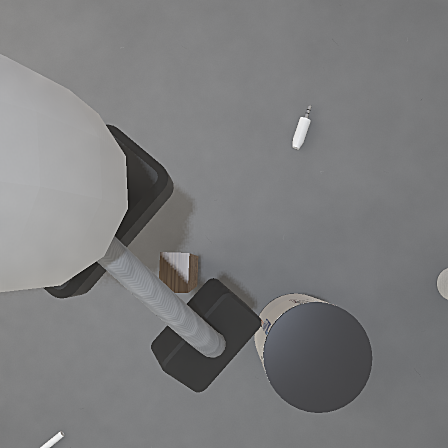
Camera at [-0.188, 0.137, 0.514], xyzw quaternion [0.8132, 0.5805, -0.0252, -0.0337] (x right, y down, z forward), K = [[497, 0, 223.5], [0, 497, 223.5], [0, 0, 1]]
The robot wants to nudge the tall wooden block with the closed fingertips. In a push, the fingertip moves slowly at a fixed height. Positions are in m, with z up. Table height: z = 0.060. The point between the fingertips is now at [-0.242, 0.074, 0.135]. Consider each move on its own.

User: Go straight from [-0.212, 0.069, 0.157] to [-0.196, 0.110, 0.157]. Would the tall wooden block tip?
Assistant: Yes

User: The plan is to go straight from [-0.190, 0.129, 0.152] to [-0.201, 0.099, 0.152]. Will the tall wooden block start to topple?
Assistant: Yes.
